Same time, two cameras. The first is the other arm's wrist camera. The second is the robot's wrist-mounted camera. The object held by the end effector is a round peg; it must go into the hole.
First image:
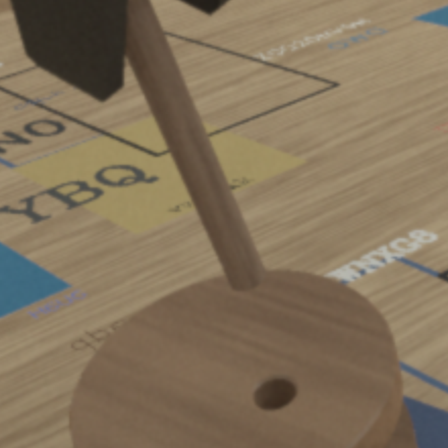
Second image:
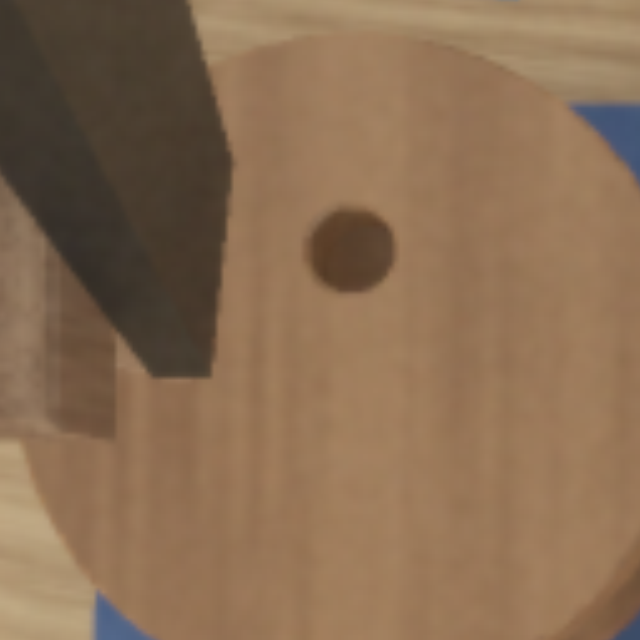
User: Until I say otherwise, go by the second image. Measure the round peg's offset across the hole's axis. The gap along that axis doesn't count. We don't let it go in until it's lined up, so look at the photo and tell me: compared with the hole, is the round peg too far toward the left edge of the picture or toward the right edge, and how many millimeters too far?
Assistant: Toward the left edge, 9 mm
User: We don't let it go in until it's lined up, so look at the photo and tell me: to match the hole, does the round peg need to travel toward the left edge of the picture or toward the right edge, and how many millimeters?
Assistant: Toward the right edge, 9 mm
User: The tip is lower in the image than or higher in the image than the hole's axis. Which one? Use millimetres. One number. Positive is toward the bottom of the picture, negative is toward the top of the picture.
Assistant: 8
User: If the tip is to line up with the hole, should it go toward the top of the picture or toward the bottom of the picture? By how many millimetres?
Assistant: 8 mm up
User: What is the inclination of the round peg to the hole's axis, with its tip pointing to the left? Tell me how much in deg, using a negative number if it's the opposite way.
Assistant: 2.6
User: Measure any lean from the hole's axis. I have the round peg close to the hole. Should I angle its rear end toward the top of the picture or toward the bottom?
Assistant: Top
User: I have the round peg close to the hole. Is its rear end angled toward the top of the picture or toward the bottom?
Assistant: Bottom
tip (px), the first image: (248, 278)
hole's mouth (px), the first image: (273, 392)
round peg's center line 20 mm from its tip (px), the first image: (196, 160)
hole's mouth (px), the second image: (351, 249)
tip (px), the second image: (176, 340)
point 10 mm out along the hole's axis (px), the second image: (316, 215)
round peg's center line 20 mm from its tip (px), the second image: (87, 310)
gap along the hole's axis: 11 mm
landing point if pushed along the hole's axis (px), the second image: (221, 368)
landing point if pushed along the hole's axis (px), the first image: (265, 334)
